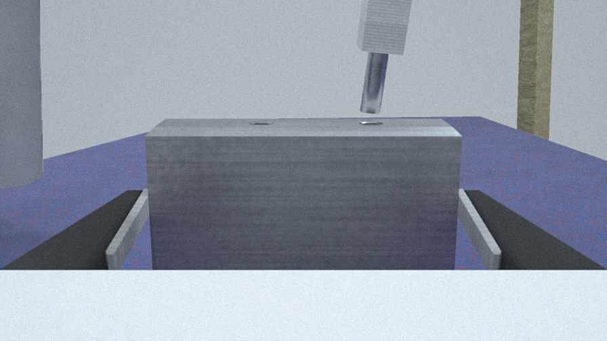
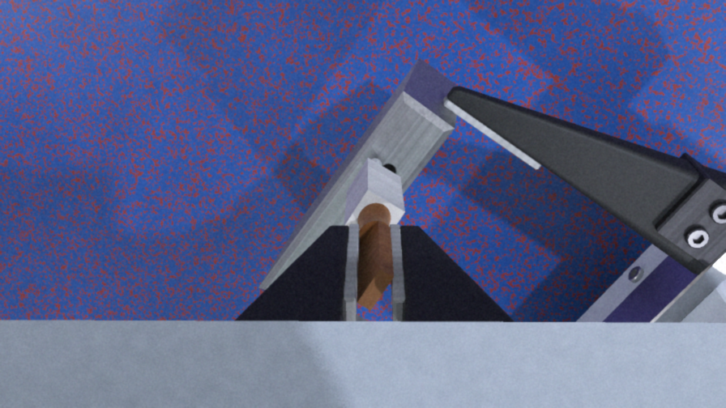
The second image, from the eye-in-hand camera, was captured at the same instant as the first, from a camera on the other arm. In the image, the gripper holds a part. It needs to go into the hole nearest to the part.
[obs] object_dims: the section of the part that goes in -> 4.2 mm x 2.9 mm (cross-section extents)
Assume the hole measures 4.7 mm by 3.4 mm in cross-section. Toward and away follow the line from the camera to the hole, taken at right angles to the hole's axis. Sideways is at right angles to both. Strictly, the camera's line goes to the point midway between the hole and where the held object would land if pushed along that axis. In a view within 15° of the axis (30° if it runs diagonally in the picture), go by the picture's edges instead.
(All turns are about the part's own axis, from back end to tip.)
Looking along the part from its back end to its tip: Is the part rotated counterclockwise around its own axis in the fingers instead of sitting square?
no
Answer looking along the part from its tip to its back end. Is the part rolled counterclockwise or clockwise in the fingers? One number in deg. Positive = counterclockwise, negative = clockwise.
32
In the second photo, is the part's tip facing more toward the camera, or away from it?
away
